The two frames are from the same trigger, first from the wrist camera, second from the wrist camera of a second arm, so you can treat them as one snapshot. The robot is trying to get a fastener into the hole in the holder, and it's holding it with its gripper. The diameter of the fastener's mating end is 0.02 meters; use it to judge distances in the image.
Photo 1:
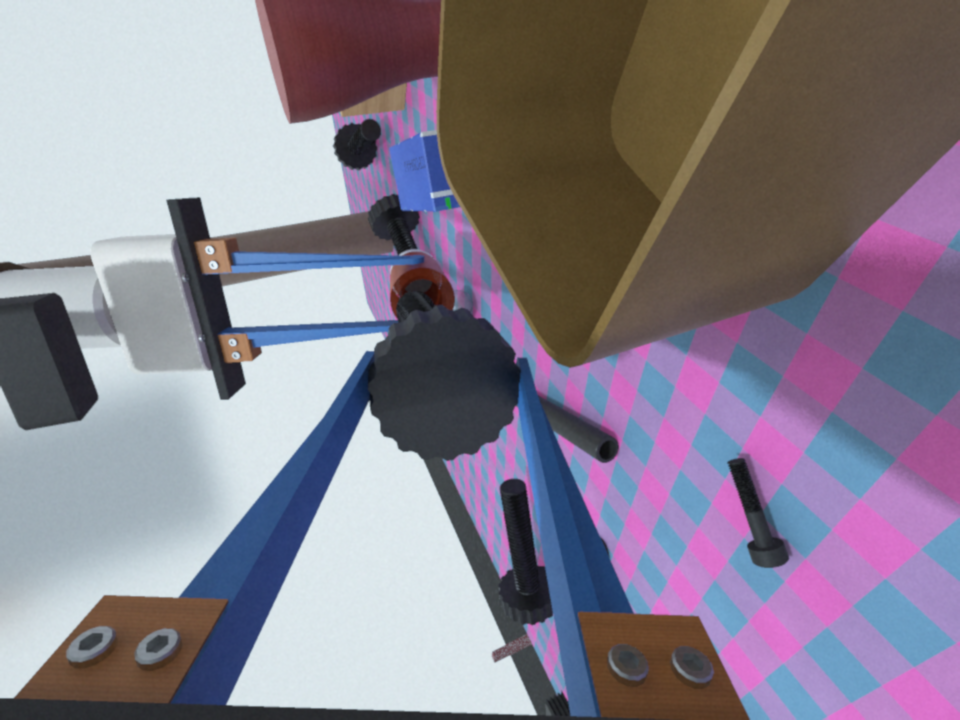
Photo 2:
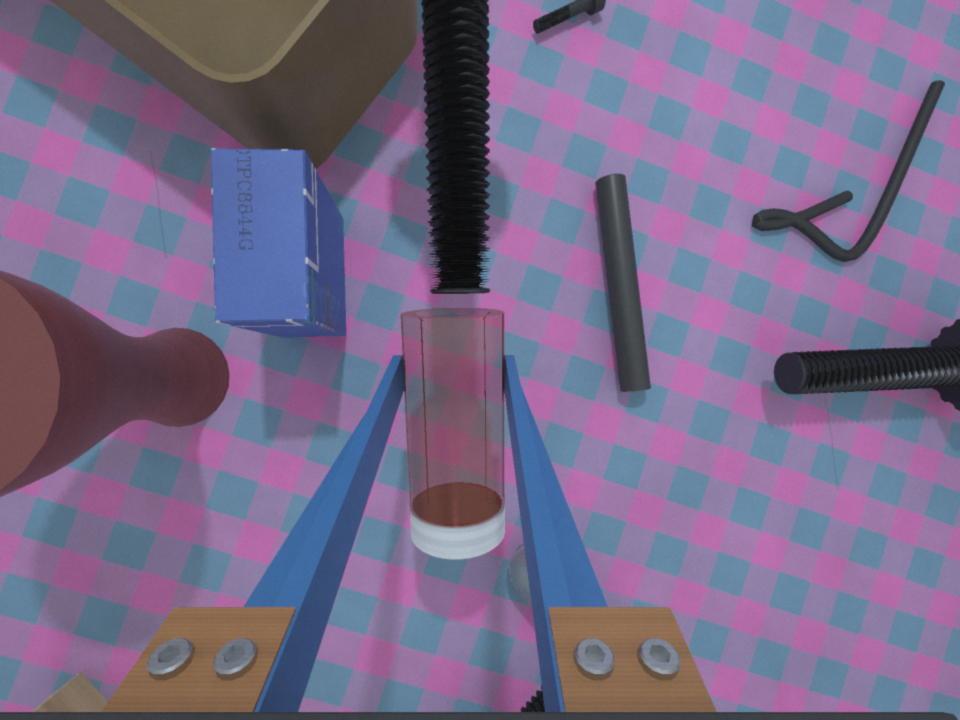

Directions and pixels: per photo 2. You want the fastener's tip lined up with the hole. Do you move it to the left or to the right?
left
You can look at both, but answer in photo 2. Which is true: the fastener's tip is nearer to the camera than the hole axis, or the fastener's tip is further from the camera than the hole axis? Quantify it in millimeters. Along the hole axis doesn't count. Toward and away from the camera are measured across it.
5 mm nearer
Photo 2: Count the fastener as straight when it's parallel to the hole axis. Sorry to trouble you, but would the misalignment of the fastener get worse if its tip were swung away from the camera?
No
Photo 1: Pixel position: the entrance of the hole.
[422, 300]
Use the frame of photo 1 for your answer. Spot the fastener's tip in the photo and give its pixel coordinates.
[414, 309]
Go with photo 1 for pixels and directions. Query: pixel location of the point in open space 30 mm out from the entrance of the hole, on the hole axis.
[426, 313]
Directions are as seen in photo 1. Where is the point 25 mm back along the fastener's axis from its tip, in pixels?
[419, 321]
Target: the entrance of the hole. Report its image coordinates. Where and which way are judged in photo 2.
[452, 312]
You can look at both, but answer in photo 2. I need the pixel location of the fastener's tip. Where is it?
[460, 293]
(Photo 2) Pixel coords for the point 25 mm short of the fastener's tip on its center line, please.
[458, 212]
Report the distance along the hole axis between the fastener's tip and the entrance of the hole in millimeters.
7 mm
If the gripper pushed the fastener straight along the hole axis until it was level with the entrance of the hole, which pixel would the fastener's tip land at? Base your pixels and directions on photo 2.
[460, 314]
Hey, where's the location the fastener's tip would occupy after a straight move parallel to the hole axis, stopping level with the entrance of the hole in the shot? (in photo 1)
[414, 306]
